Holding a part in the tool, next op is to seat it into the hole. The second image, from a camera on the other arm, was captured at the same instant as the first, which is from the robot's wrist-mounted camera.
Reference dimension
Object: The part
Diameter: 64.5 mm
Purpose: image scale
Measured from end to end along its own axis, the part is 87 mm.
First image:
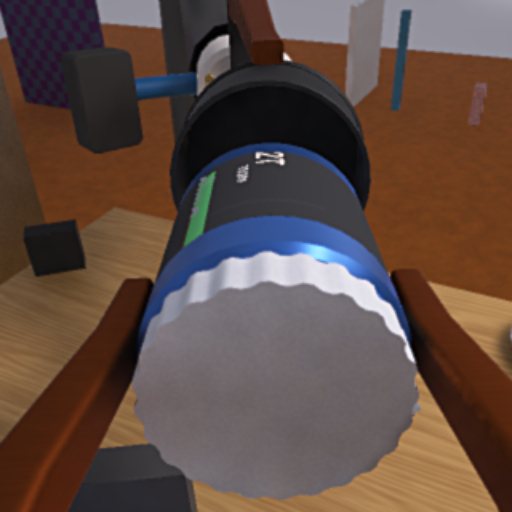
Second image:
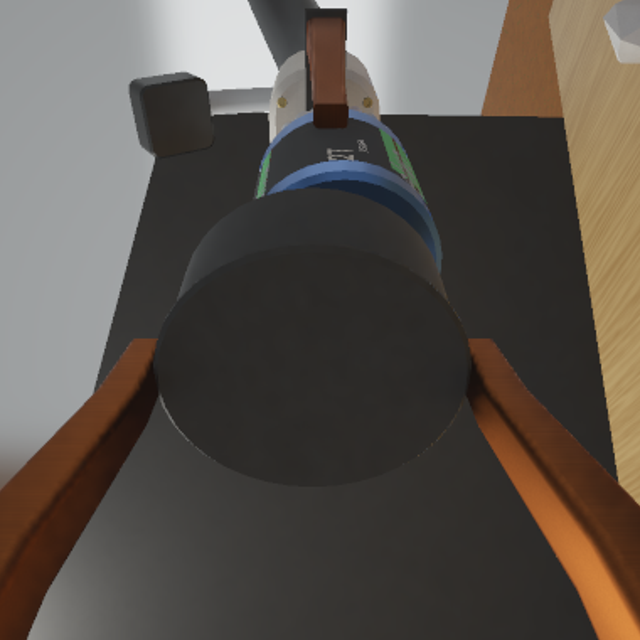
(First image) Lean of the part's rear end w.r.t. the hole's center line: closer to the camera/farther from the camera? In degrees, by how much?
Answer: 0 degrees
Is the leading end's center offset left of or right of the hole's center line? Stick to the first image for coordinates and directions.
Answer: Right
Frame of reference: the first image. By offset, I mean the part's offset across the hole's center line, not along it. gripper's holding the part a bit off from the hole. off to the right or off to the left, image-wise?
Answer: to the right
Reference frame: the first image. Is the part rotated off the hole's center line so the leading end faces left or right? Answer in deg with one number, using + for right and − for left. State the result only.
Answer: -2
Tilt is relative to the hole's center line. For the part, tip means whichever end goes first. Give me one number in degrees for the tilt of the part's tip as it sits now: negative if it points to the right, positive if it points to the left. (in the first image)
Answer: +2°
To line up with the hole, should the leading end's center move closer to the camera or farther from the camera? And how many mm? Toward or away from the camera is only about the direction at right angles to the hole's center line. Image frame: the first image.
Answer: Closer, 9.4 mm
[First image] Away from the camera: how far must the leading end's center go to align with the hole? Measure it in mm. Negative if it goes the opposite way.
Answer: -9.4
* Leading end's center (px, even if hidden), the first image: [269, 233]
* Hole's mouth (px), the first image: [269, 185]
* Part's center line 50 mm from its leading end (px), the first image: [272, 311]
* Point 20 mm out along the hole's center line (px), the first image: [268, 205]
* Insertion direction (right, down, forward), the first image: [0.03, -0.52, 0.86]
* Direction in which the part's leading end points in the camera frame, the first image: [-0.01, -0.51, 0.86]
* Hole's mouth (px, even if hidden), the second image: [312, 310]
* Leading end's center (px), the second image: [341, 272]
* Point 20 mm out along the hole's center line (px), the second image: [312, 274]
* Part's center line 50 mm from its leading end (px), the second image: [336, 210]
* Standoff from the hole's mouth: 22.2 mm
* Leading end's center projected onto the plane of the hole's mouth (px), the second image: [344, 311]
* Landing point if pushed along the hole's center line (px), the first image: [271, 208]
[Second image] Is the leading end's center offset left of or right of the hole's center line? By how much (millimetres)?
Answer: Right, 9.4 mm
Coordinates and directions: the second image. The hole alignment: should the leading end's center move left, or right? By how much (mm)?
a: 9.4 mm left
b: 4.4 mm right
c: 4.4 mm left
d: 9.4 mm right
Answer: a
